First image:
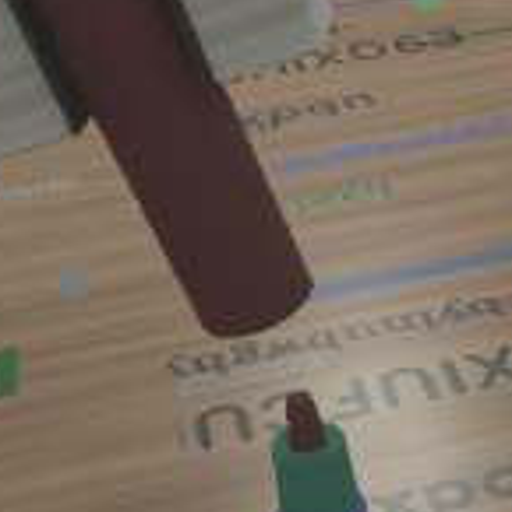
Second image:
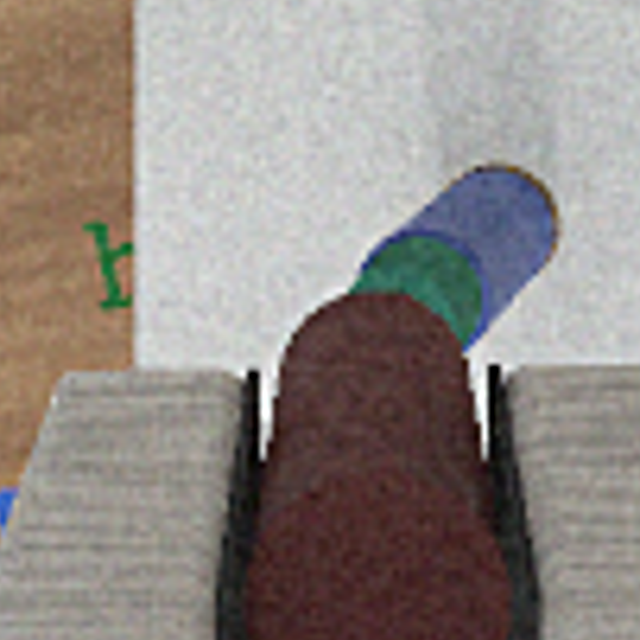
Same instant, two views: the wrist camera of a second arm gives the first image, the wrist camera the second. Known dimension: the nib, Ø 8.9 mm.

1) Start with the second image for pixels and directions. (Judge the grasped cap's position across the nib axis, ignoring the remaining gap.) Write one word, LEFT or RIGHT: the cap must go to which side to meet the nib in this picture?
LEFT
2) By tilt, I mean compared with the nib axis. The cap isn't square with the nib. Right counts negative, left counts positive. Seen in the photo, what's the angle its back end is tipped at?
-12.8°
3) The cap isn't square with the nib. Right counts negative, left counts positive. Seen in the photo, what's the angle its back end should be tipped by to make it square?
12.8°
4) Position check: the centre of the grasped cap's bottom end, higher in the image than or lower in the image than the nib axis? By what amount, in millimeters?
0.4 mm lower
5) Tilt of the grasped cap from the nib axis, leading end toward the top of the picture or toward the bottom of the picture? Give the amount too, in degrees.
0.8° down
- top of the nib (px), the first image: (299, 396)
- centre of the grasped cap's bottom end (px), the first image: (258, 305)
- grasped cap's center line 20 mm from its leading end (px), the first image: (171, 126)
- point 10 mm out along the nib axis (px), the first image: (282, 313)
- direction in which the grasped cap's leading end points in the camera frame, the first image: [0.29, 0.74, 0.61]
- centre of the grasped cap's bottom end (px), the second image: (374, 385)
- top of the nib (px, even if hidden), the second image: (377, 340)
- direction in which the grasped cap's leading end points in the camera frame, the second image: [0.03, -0.11, 0.99]
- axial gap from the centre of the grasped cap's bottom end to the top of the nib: 11.0 mm
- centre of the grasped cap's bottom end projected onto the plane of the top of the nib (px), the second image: (410, 348)
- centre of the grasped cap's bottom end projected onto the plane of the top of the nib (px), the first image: (278, 397)
